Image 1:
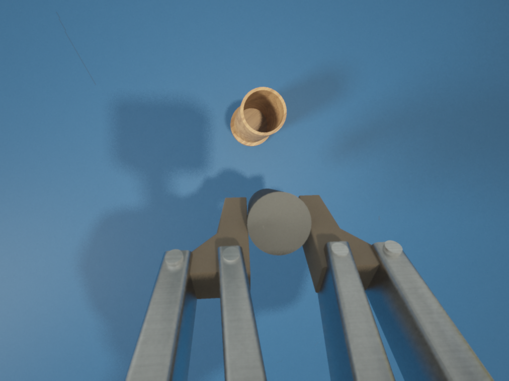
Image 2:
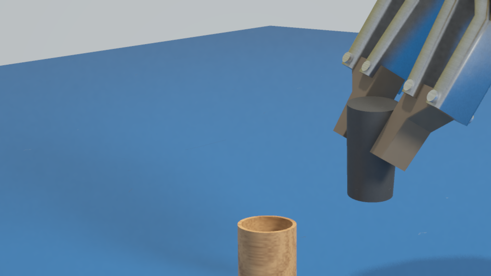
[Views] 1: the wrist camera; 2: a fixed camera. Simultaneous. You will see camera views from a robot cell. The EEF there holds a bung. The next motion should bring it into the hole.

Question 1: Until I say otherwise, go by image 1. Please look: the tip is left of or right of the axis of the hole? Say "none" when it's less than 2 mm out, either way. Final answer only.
none
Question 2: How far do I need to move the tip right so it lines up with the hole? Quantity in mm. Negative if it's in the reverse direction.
-0.4
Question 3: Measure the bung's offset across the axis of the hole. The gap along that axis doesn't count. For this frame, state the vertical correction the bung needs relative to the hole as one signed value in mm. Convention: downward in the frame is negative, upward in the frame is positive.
+44.6 mm
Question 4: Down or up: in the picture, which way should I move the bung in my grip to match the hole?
up
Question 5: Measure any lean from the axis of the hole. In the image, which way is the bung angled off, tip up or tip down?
Tip down
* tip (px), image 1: [266, 207]
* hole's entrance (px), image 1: [263, 111]
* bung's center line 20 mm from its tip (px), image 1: [272, 214]
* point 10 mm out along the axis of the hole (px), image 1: [268, 106]
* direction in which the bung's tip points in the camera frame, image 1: [-0.05, -0.08, 1.00]
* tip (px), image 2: [370, 193]
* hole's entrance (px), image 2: [266, 223]
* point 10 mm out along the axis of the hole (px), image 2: [266, 198]
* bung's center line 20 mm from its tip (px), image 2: [371, 145]
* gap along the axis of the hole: 6.2 mm
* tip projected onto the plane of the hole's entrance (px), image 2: [369, 209]
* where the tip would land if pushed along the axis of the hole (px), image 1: [264, 205]
